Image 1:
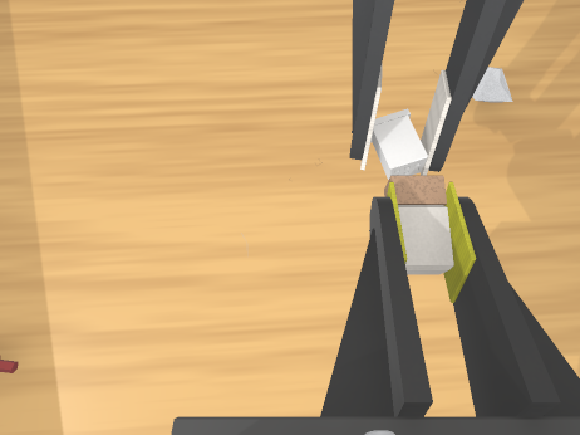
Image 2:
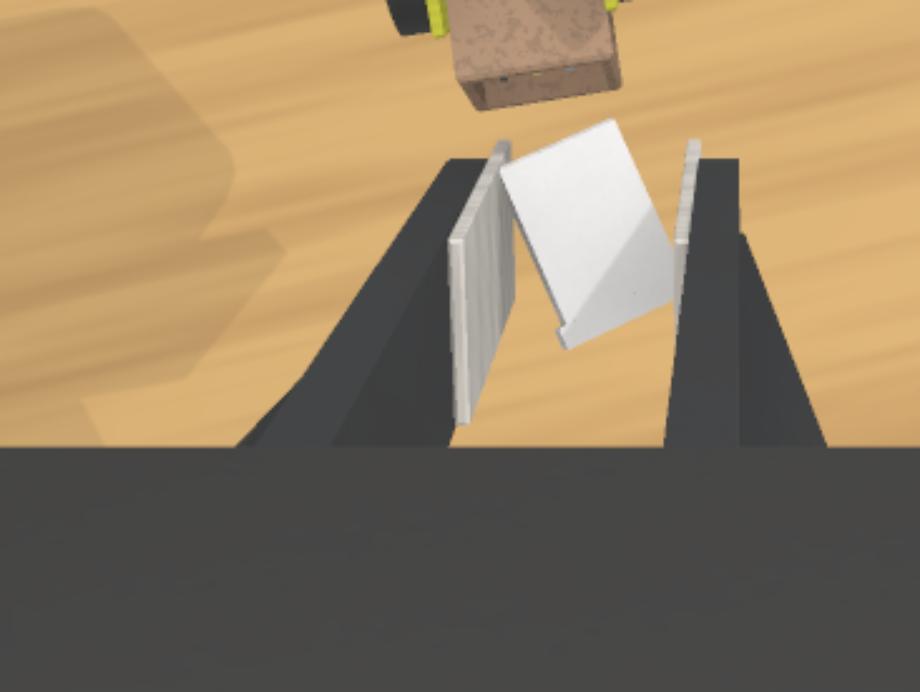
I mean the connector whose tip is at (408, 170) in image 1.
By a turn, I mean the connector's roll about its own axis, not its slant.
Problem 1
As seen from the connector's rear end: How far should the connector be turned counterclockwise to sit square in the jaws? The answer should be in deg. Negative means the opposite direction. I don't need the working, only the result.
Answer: 10
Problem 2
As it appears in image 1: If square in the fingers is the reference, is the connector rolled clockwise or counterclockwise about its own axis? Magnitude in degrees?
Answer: Counterclockwise, 10°
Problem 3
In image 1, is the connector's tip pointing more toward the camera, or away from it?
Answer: Toward
